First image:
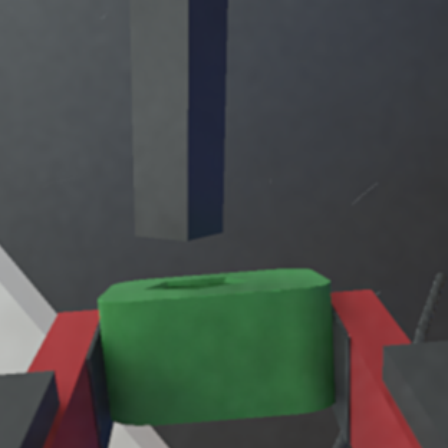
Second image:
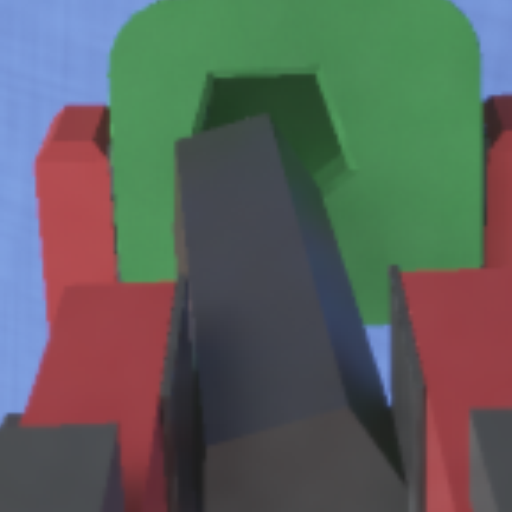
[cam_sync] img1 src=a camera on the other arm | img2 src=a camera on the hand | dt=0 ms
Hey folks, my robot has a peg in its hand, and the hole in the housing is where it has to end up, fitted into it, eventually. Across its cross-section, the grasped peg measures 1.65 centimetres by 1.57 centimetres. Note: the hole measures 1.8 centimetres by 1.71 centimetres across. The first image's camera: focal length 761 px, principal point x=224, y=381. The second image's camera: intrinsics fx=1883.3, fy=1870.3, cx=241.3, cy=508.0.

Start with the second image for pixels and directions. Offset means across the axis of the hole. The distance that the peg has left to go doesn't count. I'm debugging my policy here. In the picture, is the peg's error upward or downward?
Downward
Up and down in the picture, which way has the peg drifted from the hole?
Down
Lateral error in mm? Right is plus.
-3 mm
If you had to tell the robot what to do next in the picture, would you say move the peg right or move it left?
I'd say move it right.
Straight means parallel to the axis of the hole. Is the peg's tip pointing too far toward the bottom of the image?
No
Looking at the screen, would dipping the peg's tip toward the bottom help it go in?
Yes
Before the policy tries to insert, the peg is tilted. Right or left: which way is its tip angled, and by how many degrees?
Left, 6 degrees
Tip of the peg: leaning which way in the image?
Left
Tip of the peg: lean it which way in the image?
Right
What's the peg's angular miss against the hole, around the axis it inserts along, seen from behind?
14 degrees counterclockwise
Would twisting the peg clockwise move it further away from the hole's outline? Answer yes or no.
No
